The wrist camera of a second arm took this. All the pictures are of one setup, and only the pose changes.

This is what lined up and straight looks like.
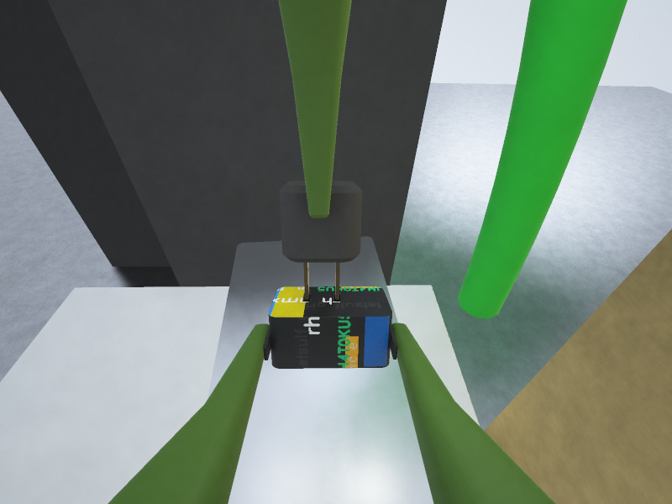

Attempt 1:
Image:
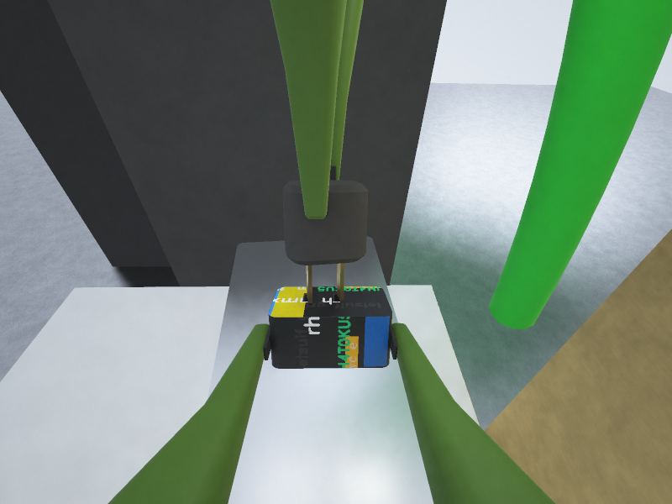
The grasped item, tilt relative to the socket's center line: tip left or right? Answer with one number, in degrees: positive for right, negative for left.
0

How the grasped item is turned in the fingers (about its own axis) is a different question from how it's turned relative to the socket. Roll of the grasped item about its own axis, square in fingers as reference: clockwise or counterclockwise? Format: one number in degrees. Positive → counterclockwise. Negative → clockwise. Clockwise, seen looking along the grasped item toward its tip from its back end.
+17

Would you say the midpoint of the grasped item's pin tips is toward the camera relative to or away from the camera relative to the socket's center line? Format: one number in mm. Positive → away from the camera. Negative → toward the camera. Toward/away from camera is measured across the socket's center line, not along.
-3.1
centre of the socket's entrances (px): (322, 297)
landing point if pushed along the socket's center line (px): (325, 300)
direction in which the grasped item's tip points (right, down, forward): [0.00, 0.95, 0.30]

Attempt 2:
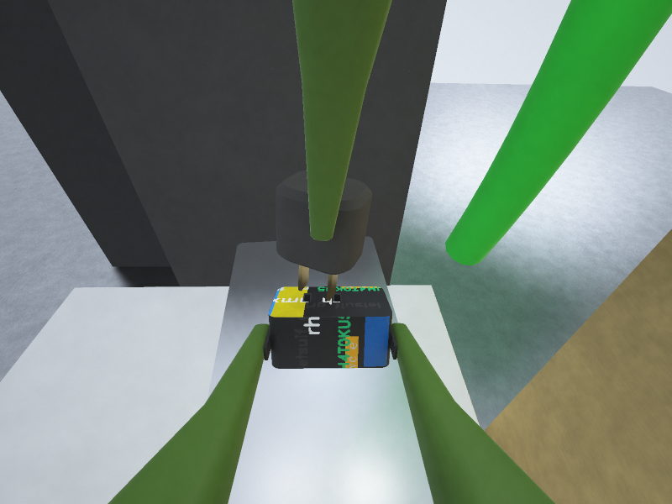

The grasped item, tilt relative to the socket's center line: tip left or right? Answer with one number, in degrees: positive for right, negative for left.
-4

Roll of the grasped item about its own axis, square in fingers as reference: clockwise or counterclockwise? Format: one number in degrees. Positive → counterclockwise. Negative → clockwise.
-23

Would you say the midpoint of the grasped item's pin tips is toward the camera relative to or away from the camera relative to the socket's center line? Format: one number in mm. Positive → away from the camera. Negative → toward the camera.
-0.9
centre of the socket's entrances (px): (322, 297)
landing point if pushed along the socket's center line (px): (316, 298)
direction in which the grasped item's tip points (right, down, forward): [-0.10, 0.84, 0.54]

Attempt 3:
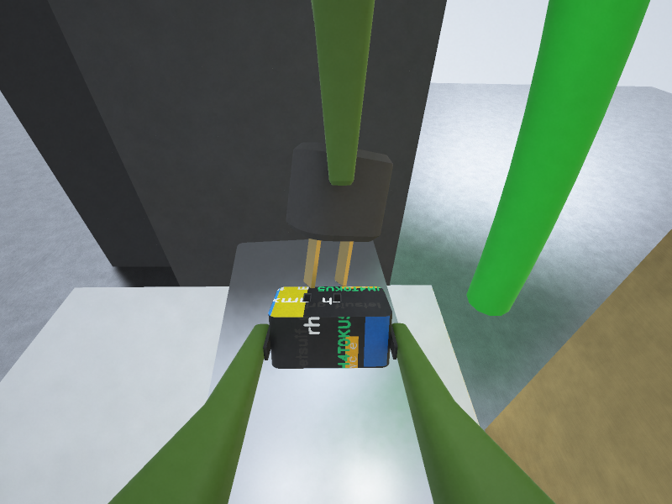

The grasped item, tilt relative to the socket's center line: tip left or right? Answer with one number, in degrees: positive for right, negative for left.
-8

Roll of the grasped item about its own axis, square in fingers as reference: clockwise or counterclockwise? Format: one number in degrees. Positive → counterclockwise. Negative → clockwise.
+28

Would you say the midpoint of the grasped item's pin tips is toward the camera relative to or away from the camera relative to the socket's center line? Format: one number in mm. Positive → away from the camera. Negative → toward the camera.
-15.7
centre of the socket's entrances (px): (322, 297)
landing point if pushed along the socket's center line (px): (325, 315)
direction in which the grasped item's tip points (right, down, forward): [-0.14, 0.96, 0.25]

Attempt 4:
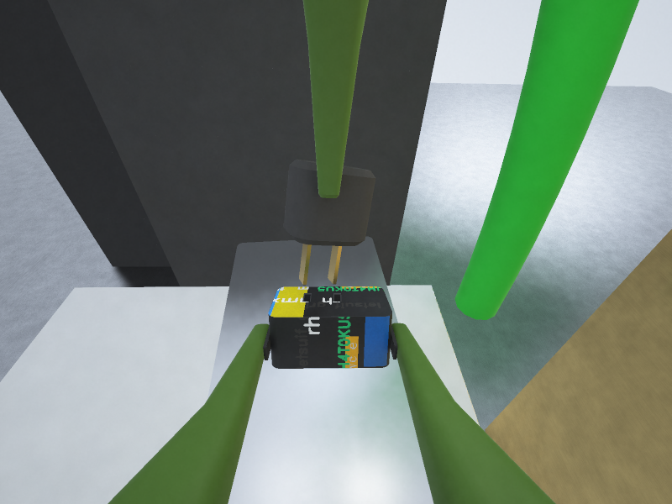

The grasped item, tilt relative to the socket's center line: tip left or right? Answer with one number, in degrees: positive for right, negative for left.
-8

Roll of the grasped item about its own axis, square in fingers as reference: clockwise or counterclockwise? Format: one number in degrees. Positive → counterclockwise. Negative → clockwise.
+20

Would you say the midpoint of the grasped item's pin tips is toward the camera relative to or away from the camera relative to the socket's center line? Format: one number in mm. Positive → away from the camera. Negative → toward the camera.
-0.5
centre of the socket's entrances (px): (322, 297)
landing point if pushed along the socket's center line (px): (317, 297)
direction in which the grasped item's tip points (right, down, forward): [-0.14, 0.95, 0.29]
